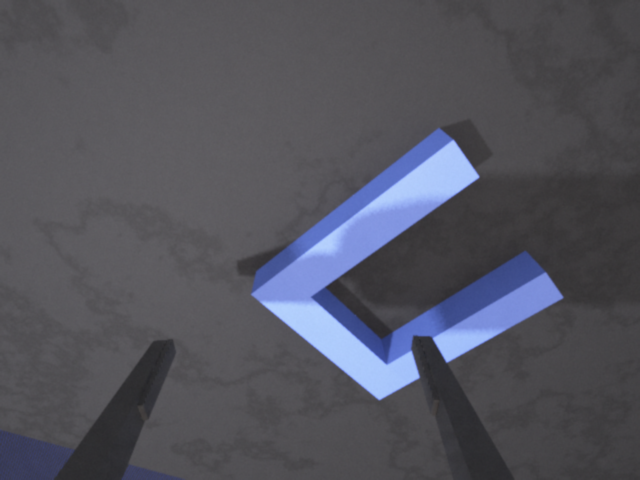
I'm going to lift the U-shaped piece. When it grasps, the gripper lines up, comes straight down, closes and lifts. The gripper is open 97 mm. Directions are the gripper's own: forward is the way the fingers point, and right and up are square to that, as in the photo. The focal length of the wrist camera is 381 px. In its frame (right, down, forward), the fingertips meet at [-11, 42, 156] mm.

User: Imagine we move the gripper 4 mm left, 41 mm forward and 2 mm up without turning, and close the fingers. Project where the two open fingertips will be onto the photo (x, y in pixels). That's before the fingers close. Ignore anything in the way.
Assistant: [191, 283] and [385, 280]

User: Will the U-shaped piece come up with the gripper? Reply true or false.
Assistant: true

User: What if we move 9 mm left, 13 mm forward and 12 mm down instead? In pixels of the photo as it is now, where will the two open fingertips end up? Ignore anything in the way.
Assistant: [170, 343] and [383, 340]

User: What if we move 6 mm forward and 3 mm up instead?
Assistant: [177, 329] and [409, 325]

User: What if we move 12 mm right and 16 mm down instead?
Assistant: [211, 372] and [436, 368]

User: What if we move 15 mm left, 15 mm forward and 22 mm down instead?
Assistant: [161, 356] and [367, 353]

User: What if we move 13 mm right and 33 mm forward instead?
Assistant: [223, 294] and [422, 292]

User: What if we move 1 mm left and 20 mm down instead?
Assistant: [182, 379] and [405, 375]

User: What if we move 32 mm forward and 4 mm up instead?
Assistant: [194, 289] and [397, 286]

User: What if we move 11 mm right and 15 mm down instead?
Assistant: [208, 370] and [433, 366]
